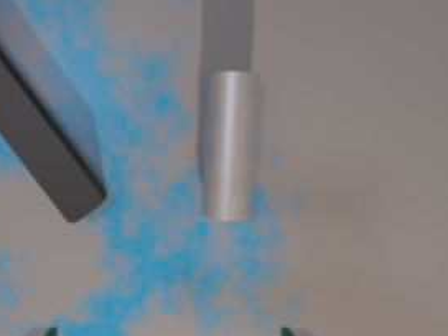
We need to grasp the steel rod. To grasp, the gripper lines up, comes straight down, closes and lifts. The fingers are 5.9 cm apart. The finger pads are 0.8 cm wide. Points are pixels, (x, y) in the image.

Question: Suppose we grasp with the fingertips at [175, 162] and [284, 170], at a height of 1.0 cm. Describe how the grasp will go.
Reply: It's held firmly, and lifts cleanly.
